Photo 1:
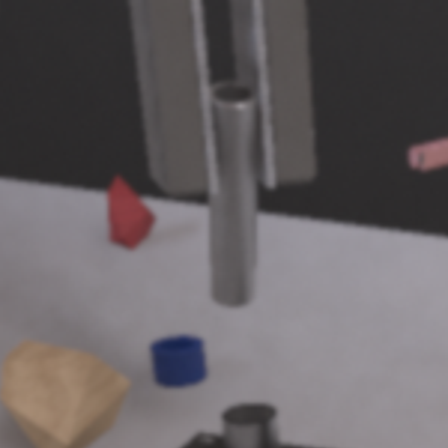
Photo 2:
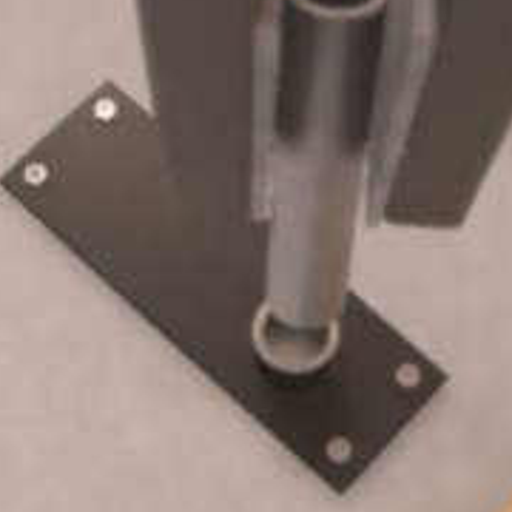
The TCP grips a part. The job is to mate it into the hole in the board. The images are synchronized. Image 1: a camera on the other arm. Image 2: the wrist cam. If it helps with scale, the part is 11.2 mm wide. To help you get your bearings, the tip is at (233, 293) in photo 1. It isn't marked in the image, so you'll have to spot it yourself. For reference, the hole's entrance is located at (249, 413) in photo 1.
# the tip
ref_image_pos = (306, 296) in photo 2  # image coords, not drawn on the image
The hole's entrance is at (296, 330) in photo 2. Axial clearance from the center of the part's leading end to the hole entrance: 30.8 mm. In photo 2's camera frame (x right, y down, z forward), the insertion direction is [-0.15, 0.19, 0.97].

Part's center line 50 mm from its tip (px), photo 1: (232, 107)
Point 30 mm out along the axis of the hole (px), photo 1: (239, 301)
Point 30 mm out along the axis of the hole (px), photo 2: (303, 269)
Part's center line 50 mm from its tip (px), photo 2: (334, 10)
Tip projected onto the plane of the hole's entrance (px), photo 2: (297, 356)
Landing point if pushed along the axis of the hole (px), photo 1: (243, 407)
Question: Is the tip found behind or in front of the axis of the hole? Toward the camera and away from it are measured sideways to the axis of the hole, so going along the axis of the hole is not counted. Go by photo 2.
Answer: In front
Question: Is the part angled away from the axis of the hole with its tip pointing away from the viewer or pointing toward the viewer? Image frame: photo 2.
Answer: Toward
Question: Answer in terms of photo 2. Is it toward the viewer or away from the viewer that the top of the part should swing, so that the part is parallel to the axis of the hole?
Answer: Toward
